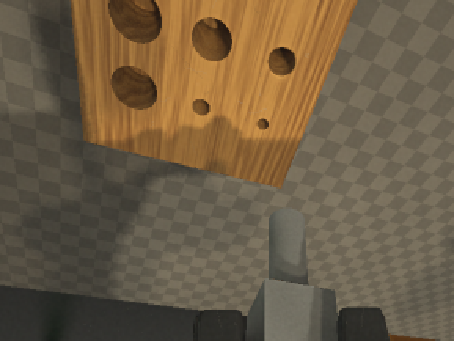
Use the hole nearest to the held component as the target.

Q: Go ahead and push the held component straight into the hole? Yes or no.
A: Yes. It's lined up and straight, so push it straight in.
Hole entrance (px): (281,62)
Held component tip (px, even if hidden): (286,217)
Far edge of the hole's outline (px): (282,76)
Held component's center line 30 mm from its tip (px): (289,309)
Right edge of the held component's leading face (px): (299,217)
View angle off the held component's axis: 45°
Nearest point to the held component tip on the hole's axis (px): (285,218)
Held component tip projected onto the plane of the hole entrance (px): (282,62)
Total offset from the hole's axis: 0.2 mm
